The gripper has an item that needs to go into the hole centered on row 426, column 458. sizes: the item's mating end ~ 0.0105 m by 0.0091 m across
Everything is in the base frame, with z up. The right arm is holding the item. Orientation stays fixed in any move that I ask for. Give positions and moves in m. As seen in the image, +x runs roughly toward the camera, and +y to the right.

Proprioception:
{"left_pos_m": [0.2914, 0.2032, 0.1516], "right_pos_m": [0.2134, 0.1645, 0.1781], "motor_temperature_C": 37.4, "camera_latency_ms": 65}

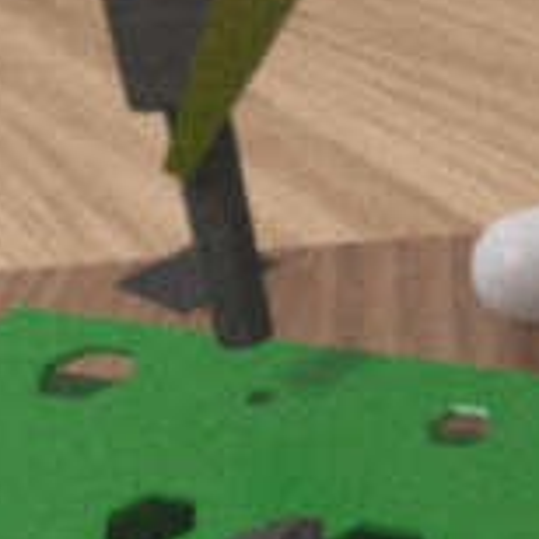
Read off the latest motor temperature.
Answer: 37.4 C
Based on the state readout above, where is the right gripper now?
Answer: [0.2134, 0.1645, 0.1781]
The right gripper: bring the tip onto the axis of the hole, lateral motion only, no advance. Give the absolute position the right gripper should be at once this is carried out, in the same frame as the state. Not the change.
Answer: [0.2283, 0.1977, 0.1781]
